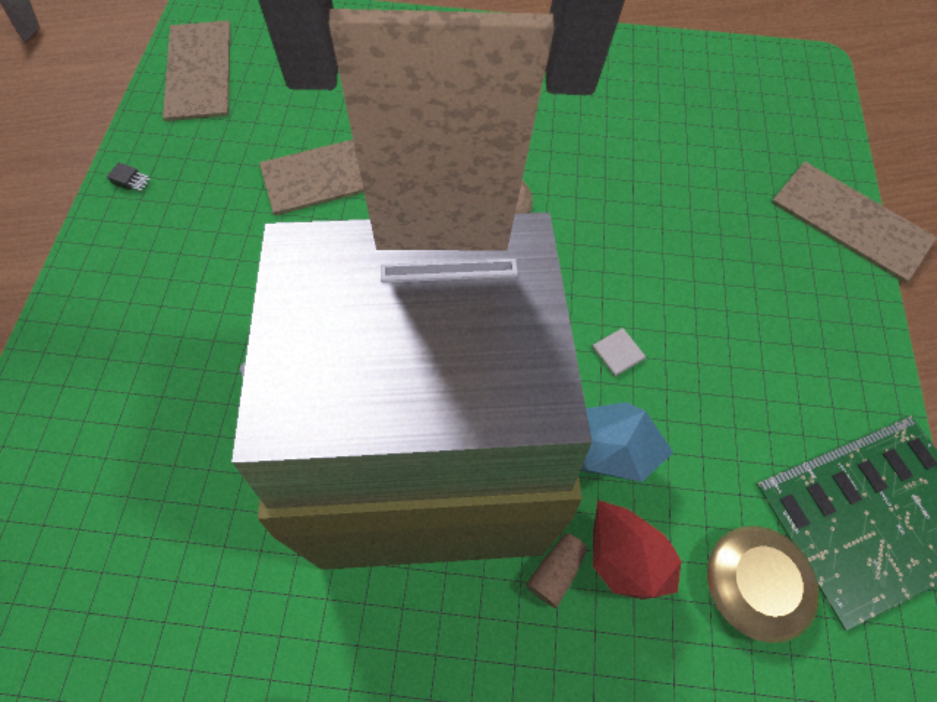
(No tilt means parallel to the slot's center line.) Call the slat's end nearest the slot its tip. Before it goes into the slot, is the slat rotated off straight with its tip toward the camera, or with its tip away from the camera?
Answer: It's rotated with its tip away from the camera.
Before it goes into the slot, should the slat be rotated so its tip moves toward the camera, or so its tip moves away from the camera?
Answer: It should be rotated so its tip moves toward the camera.
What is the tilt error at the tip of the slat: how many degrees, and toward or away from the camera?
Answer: 14° away from the camera
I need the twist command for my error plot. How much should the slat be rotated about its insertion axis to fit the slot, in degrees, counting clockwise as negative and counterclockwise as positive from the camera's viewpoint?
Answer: 3°
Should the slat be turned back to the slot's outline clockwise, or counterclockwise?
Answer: counterclockwise
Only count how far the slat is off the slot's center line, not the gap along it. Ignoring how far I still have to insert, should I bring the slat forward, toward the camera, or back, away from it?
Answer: I should bring it forward.
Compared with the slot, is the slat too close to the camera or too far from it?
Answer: Too far
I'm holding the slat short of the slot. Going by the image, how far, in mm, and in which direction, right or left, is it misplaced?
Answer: 1.8 mm, left
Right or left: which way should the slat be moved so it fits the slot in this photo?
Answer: right
